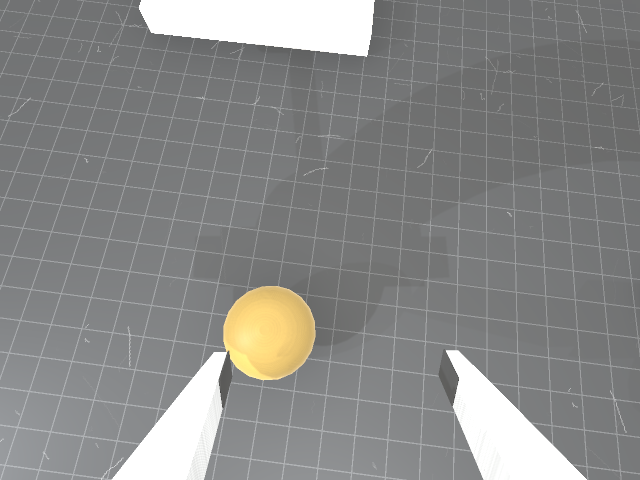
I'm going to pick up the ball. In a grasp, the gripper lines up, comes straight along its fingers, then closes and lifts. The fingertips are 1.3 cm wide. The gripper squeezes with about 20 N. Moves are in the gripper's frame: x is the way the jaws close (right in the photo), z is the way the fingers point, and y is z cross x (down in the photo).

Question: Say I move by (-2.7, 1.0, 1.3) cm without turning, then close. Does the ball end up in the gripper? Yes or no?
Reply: No

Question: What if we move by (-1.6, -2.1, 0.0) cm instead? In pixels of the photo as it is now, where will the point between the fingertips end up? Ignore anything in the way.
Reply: (293, 319)

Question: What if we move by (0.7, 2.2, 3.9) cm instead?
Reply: (344, 340)

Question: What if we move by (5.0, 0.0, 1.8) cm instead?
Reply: (447, 332)

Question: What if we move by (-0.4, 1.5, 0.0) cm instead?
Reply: (324, 390)

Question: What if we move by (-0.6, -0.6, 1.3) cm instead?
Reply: (319, 327)

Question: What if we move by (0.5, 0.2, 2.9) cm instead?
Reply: (343, 320)
